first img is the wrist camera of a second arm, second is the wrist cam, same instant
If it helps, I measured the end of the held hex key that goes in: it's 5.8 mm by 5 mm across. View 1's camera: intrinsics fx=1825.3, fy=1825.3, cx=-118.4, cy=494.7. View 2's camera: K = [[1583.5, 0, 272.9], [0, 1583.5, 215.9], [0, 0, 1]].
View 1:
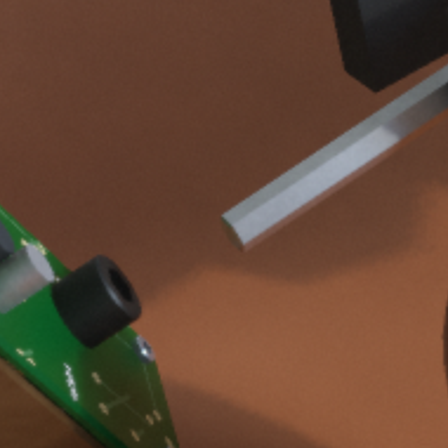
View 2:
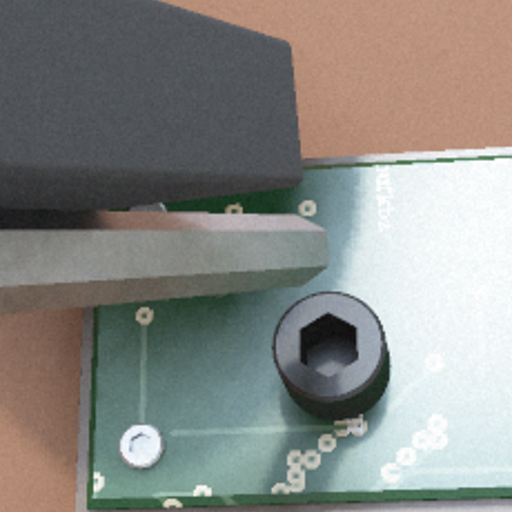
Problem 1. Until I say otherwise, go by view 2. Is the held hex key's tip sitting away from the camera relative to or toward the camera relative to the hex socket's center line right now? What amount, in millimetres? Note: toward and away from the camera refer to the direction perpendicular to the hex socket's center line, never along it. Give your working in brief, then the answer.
View 2: tip at [300, 250], hex socket at [328, 344]
View 1: tip at [230, 235], hex socket at [120, 285]
Let g be the gap along the axis, d the offset away from view 2's camera, and s the offset to the right in view 2
s ≈ 0.4 mm
In view 2 it looks 7.9 mm out along the axis: 0.29 g + 0.96 d - 0.01 s = 7.9
In view 1 it looks 15.3 mm out along the axis: 0.96 g - 0.15 d - 0.23 s = 15.3
Solving: g = 16.5 mm, d = 3.2 mm
Answer: away, 3.2 mm
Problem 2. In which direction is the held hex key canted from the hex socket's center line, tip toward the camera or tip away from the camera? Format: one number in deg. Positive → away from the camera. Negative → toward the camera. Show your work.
Tip at [300, 250]
30 mm back along its center line: [131, 256]
If it were straight, that would be at [247, 95]
The difference has a component of 96.4 px toward the camera
At about 14.38 px/mm, that's 96.4 / 14.38 = 6.7 mm
Its back end leans asin(6.7 / 30) = 13° that way, so its tip points away from the camera
Answer: 13
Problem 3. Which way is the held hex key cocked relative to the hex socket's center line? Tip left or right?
right
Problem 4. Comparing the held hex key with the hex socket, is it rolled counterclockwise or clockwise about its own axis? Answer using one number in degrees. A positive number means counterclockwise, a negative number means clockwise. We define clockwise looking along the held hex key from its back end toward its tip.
0
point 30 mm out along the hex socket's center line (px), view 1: [311, 158]
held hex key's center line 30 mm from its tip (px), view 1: [423, 106]
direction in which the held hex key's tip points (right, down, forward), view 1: [-0.83, 0.55, 0.02]
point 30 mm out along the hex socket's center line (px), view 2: [288, 231]
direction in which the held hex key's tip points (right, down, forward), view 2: [0.37, 0.01, 0.93]
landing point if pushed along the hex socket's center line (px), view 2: [321, 310]
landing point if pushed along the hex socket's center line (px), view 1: [127, 303]
